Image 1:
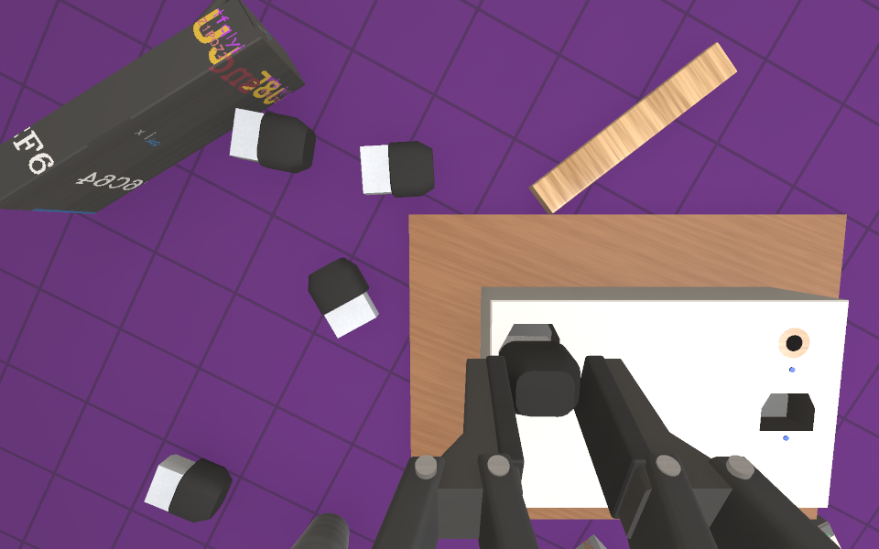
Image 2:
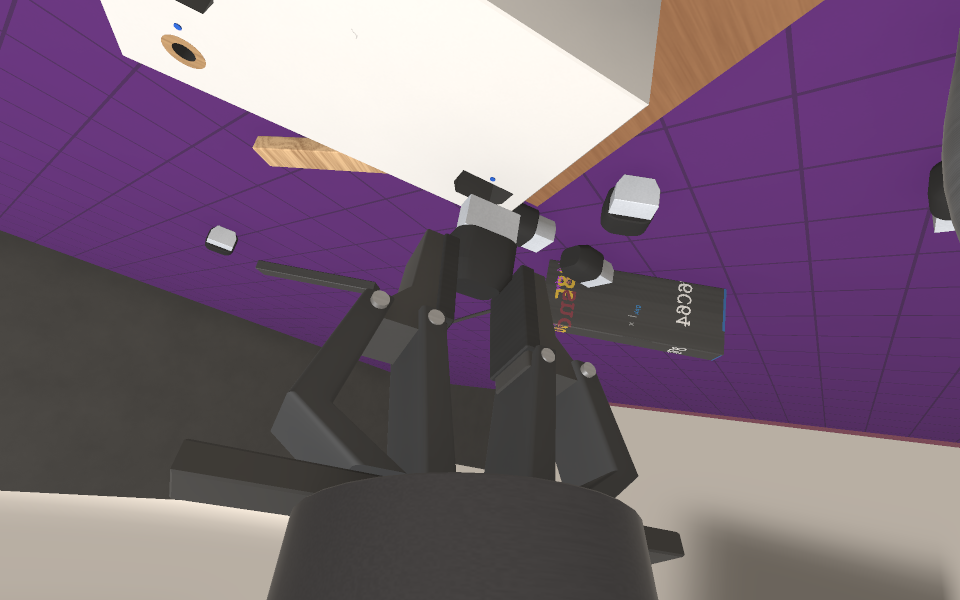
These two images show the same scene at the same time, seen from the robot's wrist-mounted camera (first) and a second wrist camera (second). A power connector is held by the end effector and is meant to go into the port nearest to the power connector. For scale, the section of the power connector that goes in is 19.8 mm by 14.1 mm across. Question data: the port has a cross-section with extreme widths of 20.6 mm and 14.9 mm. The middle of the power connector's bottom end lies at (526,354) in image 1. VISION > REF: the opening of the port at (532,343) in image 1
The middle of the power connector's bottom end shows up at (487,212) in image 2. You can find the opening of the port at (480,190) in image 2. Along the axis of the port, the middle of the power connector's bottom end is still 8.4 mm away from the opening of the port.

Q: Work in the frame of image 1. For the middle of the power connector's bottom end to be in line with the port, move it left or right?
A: right
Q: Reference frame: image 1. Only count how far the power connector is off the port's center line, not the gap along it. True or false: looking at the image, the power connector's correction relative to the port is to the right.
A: True
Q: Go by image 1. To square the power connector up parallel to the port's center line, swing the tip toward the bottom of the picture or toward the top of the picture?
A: down
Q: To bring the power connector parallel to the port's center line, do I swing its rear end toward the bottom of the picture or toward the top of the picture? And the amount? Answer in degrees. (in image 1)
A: up, 4°
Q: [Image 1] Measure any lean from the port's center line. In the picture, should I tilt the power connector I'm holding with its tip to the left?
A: Yes
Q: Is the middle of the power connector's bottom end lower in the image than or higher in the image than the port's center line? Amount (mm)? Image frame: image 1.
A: lower, 2 mm
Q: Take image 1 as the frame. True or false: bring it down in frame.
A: False
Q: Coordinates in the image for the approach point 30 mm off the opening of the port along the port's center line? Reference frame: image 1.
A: (554,369)
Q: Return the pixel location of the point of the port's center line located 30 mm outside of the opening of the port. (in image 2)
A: (461,263)
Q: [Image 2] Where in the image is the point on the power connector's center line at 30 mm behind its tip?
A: (473,287)
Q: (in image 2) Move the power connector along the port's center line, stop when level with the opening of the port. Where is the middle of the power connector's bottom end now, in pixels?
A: (492,193)
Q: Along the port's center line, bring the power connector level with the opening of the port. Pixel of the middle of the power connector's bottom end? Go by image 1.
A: (521,348)
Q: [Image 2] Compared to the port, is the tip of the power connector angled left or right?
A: Left.
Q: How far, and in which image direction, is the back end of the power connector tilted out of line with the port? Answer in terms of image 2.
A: 3° to the right
